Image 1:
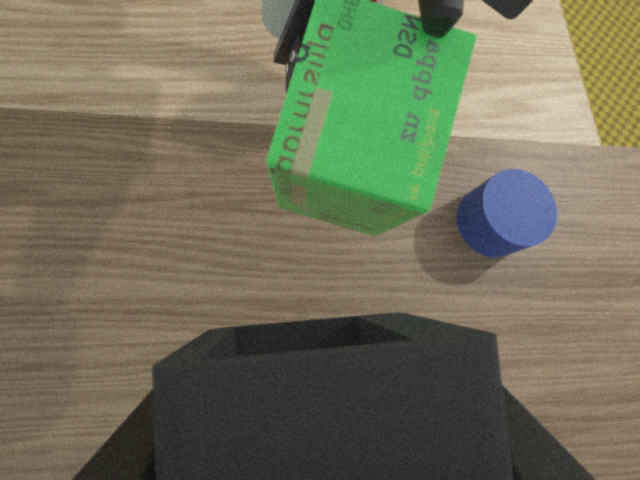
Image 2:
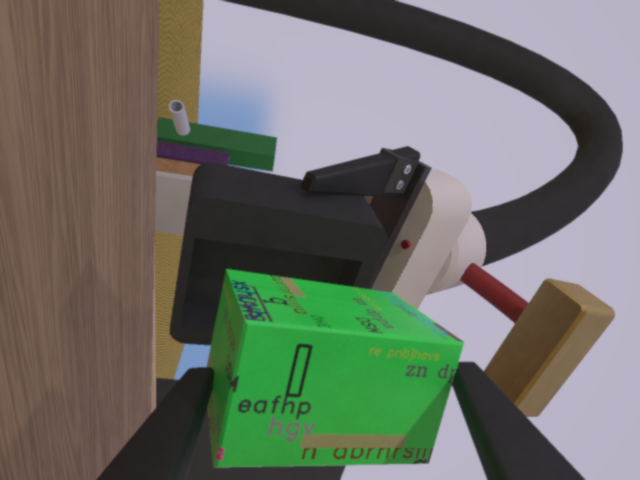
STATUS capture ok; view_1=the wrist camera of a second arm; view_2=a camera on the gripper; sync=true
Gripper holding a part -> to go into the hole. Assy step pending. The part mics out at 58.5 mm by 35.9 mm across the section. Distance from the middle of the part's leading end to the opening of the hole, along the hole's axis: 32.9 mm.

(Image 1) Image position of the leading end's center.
[335, 210]

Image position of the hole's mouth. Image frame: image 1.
[301, 331]

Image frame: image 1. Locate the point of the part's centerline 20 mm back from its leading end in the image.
[354, 142]

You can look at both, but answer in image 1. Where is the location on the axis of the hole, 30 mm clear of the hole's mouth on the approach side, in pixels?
[293, 225]

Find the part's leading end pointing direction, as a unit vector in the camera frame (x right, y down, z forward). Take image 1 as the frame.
[-0.28, 0.96, -0.09]

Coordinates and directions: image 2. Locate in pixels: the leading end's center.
[303, 332]

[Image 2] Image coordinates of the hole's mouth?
[271, 294]

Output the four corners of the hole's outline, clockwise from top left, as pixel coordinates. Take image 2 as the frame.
[194, 237], [362, 261], [331, 339], [179, 327]

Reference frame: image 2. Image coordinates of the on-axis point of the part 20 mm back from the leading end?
[321, 360]

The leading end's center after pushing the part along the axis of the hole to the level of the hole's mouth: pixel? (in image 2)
[290, 273]

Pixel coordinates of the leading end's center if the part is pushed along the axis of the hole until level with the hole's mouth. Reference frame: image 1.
[344, 330]

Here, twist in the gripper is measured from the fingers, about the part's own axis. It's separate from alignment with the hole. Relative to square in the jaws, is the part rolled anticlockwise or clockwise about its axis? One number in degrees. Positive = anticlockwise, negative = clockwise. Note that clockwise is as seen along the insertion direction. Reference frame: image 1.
-15.2

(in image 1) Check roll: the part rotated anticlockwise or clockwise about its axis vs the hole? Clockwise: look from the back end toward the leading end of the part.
Clockwise

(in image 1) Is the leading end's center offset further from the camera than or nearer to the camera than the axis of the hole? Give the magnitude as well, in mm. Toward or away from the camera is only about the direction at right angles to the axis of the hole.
4.3 mm nearer

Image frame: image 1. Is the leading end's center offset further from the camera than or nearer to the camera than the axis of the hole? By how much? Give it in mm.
4.3 mm nearer

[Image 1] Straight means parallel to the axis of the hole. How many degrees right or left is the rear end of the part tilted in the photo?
20.6° right.

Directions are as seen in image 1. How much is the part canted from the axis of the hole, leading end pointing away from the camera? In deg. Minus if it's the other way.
0.2

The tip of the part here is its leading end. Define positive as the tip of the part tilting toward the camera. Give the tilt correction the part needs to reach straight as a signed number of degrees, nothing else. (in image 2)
18.4

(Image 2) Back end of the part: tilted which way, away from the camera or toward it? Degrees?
Toward the camera, 18.4°
